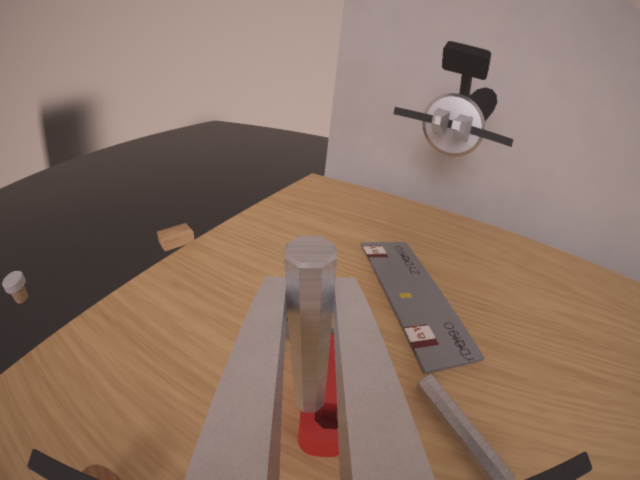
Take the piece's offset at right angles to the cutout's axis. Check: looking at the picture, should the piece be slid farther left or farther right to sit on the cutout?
Farther right
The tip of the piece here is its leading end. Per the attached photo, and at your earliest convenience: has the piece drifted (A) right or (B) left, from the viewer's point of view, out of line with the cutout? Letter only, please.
B
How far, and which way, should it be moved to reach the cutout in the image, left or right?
12 mm right
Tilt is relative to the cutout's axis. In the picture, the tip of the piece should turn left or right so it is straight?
left
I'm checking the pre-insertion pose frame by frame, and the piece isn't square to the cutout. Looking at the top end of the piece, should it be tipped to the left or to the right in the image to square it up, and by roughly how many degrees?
To the right, about 3°
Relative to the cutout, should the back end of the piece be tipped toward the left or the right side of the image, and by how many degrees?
Toward the right side, 3 degrees
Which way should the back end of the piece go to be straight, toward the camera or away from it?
Away from the camera, by 5°.
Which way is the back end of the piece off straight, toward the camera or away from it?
Toward the camera, by 5°.
